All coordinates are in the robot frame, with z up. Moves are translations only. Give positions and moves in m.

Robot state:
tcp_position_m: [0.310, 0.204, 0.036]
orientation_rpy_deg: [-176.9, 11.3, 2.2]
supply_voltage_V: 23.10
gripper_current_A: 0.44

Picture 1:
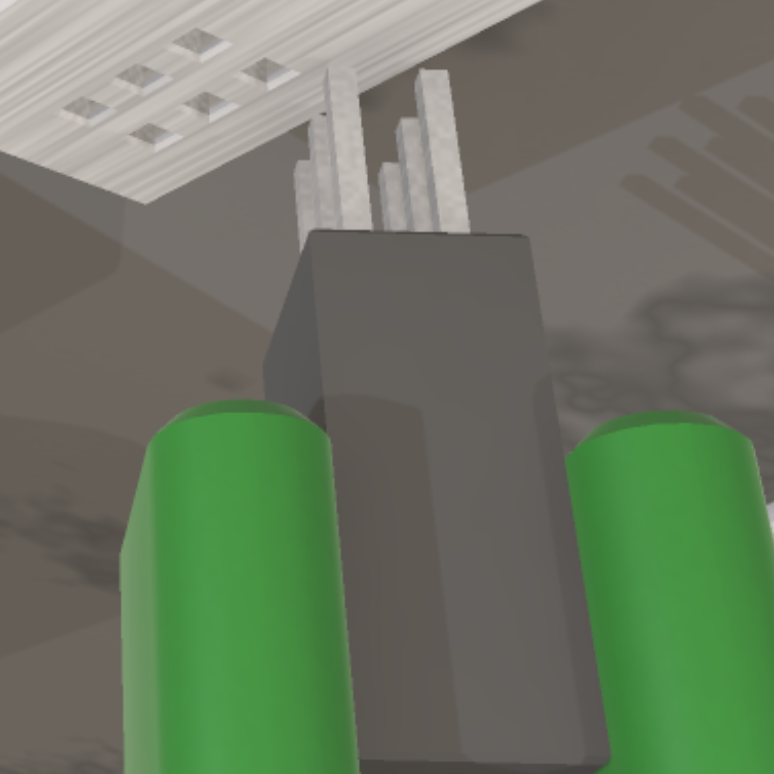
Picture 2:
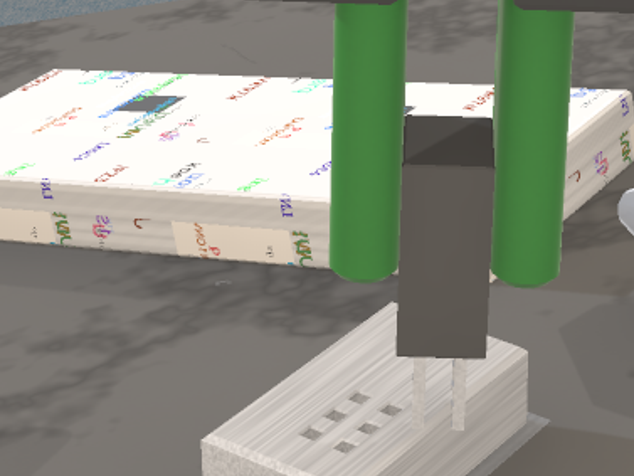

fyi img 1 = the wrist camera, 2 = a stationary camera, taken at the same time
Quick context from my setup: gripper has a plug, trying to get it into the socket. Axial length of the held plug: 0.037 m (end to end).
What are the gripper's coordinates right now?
[0.310, 0.204, 0.036]
